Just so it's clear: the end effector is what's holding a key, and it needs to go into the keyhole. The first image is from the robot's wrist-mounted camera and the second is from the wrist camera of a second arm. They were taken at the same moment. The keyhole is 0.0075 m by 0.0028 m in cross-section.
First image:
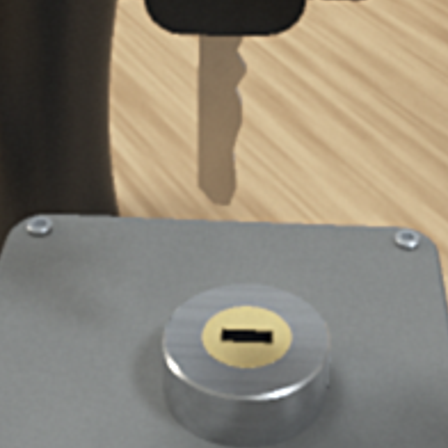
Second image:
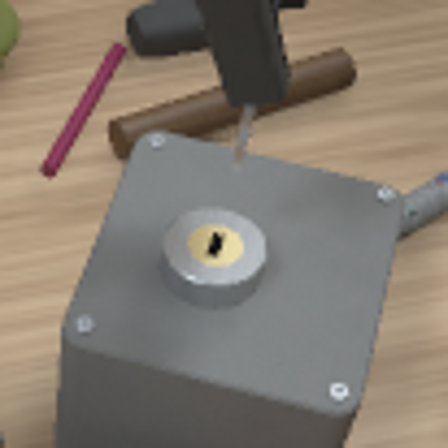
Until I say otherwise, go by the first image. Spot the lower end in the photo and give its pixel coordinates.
(222, 200)
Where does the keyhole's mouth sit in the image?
(246, 336)
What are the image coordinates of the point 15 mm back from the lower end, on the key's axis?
(223, 105)
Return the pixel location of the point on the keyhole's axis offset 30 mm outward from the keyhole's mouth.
(251, 156)
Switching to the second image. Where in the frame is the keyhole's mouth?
(215, 245)
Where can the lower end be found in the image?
(237, 166)
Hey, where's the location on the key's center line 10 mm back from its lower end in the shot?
(244, 133)
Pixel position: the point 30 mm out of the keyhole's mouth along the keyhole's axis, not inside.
(234, 151)
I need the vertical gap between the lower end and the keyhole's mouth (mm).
22.2
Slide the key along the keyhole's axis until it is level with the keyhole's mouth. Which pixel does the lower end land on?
(223, 234)
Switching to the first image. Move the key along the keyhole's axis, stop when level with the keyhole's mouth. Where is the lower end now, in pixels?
(220, 331)
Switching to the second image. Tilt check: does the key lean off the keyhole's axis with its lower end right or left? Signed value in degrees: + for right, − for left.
0
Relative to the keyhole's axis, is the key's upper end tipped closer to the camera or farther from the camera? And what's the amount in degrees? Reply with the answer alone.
0°
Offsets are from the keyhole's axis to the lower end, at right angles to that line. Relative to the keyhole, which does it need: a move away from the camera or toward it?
toward
